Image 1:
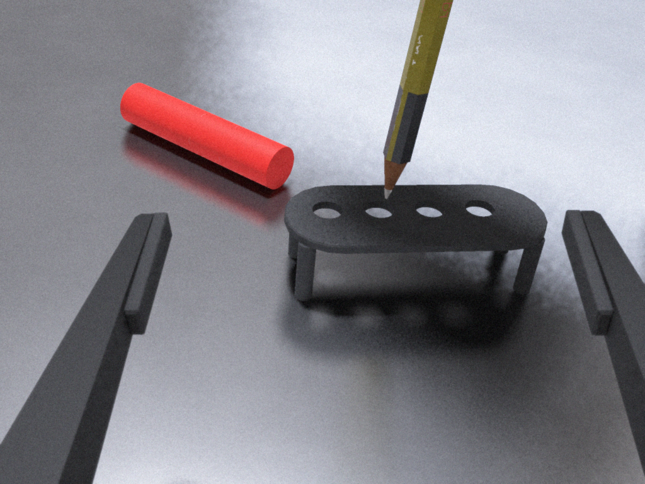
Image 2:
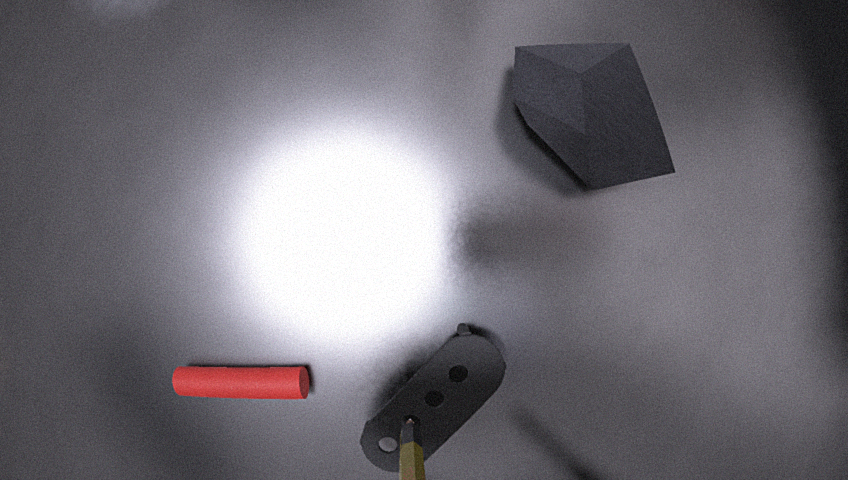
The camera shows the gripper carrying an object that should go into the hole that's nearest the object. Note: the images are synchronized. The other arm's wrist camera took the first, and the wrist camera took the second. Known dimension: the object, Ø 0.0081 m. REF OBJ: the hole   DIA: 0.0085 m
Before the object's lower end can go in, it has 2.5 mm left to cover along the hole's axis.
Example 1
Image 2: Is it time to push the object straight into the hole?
Not yet. Tilt the object's rear end 6 degrees to the far side, pivoting on its leading end. Shift the object 2.9 mm to the far side. Then guide it straight in.

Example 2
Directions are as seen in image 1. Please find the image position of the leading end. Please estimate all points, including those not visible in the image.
(386, 197)

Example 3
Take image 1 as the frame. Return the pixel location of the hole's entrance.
(379, 209)

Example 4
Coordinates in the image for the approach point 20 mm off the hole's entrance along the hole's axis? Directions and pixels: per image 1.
(388, 148)

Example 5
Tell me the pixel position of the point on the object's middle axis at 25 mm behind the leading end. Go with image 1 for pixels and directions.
(406, 118)

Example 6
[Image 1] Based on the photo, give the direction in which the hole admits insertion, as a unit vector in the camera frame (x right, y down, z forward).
[-0.08, 0.80, 0.59]

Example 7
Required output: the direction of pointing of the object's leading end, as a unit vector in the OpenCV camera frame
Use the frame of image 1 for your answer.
[-0.17, 0.82, 0.54]

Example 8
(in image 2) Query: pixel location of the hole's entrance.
(410, 423)

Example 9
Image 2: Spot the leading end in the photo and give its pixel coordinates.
(410, 420)

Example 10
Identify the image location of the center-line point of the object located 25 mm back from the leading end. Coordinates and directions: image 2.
(410, 442)

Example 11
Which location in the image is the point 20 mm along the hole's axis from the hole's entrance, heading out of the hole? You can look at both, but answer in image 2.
(409, 445)

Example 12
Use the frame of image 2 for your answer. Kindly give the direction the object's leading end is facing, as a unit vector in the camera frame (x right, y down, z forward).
[-0.04, 0.10, 0.99]

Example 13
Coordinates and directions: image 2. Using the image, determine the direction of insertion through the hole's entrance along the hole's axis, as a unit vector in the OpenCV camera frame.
[0.00, 0.00, 1.00]

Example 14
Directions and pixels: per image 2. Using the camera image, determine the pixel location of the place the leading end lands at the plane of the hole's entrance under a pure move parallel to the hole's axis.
(410, 417)

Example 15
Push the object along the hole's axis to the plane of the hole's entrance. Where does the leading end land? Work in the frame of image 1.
(385, 205)
